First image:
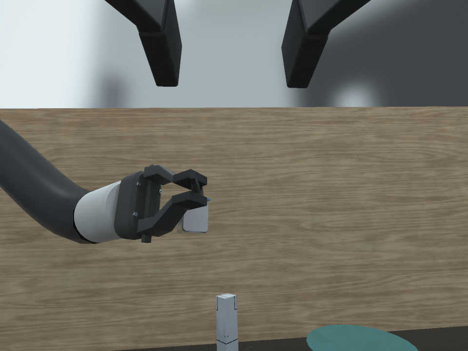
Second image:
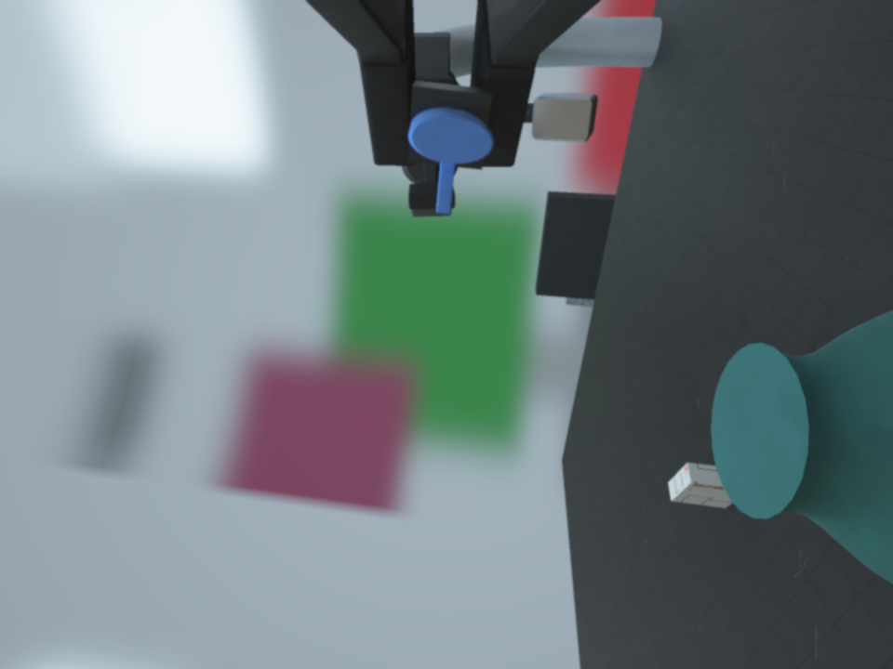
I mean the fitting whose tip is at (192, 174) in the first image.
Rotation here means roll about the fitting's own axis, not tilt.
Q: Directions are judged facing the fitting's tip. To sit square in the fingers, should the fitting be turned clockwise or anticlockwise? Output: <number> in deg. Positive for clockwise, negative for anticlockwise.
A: +5
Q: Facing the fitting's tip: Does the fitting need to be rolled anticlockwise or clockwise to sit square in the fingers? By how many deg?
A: Clockwise, 5°
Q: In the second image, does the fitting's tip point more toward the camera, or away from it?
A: Away
